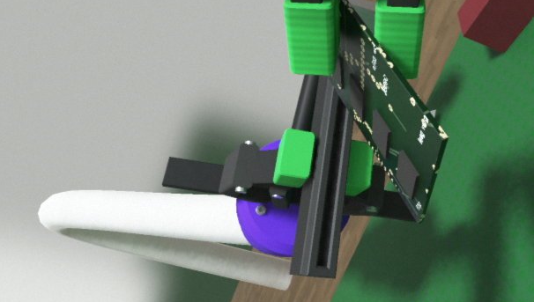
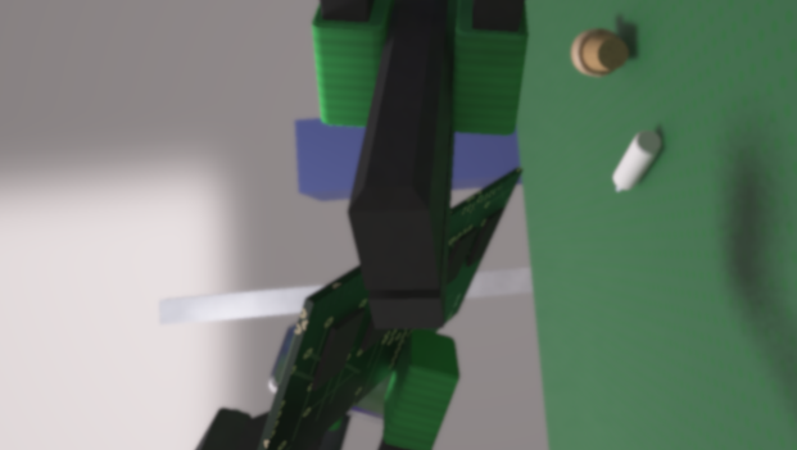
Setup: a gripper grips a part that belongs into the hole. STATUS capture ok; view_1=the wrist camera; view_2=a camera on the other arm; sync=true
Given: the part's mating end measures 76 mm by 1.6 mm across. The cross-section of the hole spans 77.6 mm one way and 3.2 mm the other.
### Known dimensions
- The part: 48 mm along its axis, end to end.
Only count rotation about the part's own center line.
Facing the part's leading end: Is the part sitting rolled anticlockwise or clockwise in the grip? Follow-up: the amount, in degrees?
Clockwise, 31°

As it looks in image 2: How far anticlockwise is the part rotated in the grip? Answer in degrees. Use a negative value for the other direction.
-31

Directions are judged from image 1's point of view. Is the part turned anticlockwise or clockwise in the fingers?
Anticlockwise

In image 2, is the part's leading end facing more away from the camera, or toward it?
Toward

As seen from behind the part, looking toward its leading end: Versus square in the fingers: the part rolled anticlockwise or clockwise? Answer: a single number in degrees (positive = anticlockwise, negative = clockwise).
31
